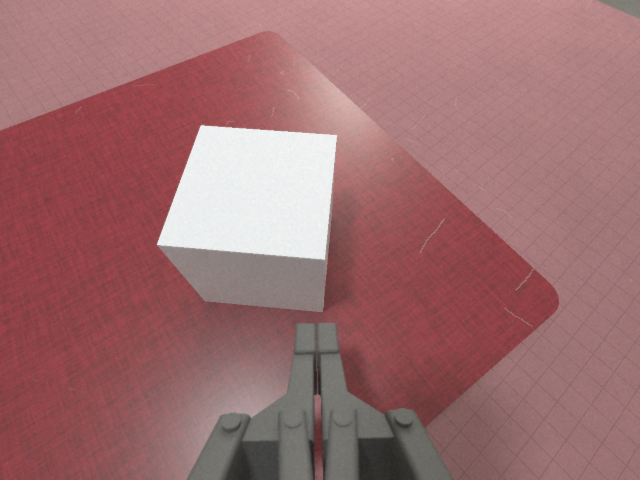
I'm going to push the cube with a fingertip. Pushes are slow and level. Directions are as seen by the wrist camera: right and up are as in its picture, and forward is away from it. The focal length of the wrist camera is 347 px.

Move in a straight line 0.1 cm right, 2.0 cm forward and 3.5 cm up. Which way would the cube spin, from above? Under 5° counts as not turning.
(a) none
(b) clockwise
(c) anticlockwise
c

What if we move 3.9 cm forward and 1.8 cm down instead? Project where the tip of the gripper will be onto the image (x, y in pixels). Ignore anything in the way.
(318, 357)

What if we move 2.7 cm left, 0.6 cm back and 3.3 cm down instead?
(237, 445)

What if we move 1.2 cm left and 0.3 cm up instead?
(283, 335)
